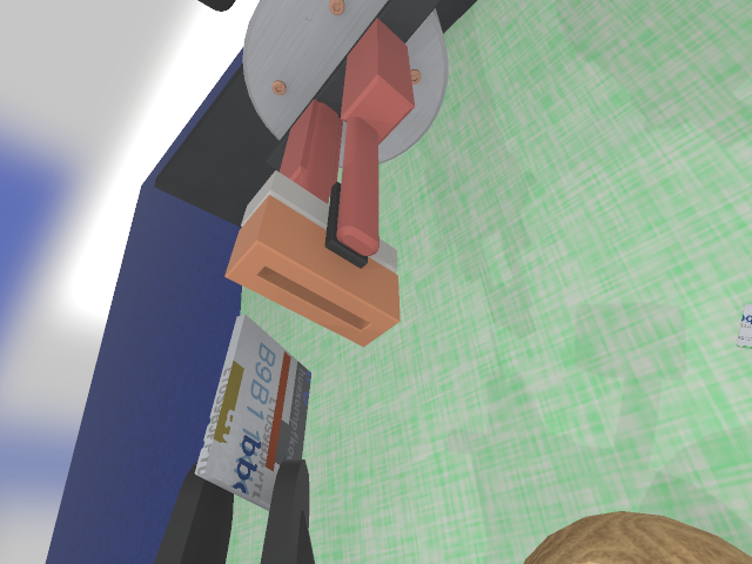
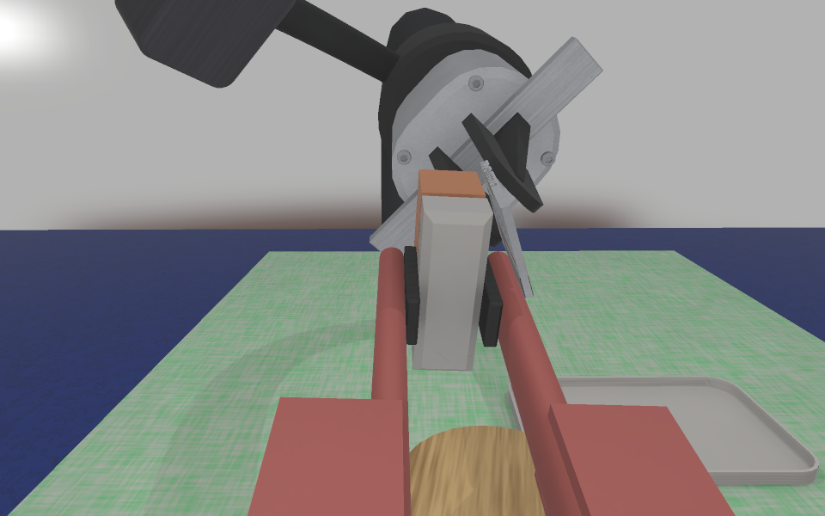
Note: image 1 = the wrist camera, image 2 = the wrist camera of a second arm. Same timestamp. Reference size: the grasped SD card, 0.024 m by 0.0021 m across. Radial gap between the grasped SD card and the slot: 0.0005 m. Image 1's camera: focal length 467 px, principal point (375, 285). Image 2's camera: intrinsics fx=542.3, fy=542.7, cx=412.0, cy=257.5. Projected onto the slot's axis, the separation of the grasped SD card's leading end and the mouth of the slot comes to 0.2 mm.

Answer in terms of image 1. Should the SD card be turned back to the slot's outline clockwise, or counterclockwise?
counterclockwise

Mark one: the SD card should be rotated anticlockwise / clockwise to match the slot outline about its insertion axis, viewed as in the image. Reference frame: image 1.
anticlockwise

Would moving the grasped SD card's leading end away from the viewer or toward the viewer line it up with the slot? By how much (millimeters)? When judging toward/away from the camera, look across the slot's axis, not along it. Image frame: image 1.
16.1 mm toward

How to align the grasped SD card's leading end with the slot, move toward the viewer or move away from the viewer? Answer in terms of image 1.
Toward

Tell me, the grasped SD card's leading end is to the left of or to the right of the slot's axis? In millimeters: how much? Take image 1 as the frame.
6.6 mm left

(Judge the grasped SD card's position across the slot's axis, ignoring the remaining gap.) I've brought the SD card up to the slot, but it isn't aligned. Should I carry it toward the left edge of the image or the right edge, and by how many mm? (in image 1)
The right edge, 6.6 mm

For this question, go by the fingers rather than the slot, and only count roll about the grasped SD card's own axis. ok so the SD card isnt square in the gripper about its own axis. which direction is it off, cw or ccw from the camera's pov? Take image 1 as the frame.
ccw

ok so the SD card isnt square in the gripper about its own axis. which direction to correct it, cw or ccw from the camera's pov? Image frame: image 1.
cw

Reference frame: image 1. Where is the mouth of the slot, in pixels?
(316, 301)

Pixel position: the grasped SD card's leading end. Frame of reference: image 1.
(277, 346)

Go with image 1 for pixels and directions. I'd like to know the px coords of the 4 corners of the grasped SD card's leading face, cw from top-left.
(237, 316), (245, 312), (311, 372), (304, 374)

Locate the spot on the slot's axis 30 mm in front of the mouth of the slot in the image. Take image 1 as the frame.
(299, 449)

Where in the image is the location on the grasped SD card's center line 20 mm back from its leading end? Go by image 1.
(261, 432)

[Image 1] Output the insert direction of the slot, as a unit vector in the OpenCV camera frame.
[0.00, -0.72, 0.69]

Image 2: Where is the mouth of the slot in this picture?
(440, 243)

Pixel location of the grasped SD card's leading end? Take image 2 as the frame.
(517, 253)

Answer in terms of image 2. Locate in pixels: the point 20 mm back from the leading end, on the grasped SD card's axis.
(502, 218)

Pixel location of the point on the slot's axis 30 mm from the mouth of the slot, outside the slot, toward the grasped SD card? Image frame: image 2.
(432, 194)

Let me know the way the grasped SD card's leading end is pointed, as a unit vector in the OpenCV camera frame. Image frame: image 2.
[0.03, 0.46, -0.89]

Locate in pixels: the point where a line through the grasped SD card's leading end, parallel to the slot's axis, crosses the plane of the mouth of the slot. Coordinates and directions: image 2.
(517, 254)

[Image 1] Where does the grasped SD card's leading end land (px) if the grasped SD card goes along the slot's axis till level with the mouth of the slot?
(277, 345)
